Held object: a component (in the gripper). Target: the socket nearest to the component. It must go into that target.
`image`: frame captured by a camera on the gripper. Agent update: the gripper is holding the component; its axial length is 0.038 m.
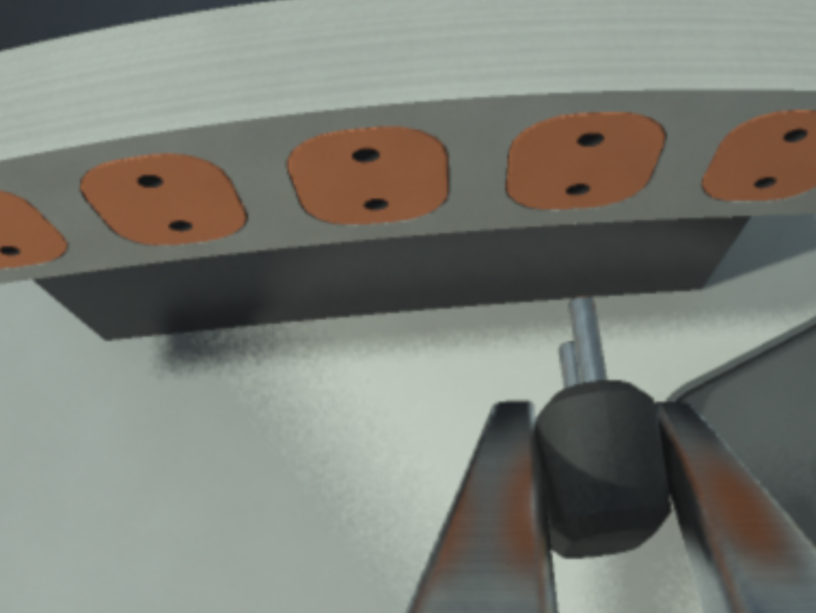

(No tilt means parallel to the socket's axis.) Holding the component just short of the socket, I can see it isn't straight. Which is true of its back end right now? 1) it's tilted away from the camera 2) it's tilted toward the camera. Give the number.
2
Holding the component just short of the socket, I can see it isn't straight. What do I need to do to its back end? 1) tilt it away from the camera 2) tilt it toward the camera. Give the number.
1
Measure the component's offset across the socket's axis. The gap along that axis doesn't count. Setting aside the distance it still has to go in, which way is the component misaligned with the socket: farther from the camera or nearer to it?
Nearer
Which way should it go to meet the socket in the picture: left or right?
Right
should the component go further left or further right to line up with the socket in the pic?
further right
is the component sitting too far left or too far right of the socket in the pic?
too far left
